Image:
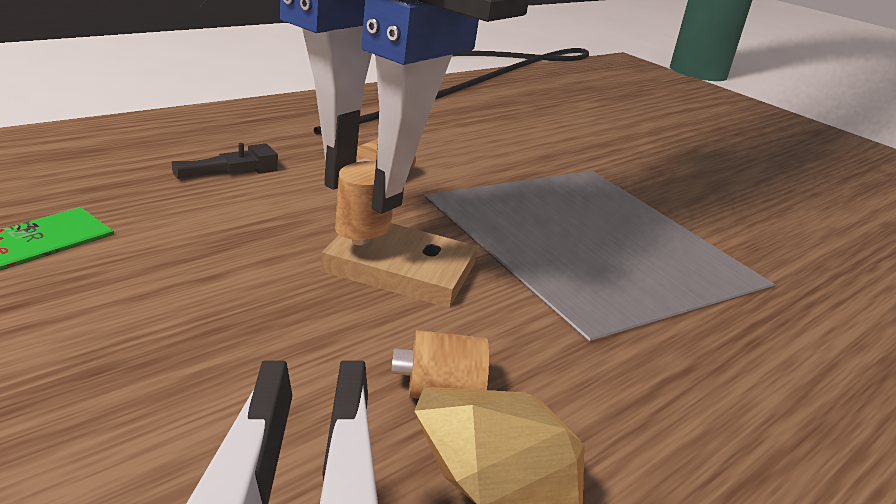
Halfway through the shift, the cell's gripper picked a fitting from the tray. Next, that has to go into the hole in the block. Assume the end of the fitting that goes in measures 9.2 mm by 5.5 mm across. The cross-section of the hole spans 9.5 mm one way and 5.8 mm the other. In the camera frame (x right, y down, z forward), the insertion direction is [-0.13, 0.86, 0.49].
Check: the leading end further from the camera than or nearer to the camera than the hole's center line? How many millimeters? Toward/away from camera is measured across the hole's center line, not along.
nearer, 6.9 mm
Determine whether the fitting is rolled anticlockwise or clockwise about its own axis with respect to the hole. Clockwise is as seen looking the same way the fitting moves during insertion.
clockwise
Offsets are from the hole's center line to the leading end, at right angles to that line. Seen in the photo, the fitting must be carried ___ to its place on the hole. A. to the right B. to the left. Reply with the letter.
A
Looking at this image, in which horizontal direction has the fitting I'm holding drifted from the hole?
To the left.
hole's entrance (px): [431, 250]
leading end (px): [362, 240]
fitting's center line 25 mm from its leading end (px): [367, 181]
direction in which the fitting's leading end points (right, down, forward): [-0.14, 0.86, 0.49]
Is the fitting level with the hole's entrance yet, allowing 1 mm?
no
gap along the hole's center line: 4.8 mm
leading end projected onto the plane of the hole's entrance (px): [361, 251]
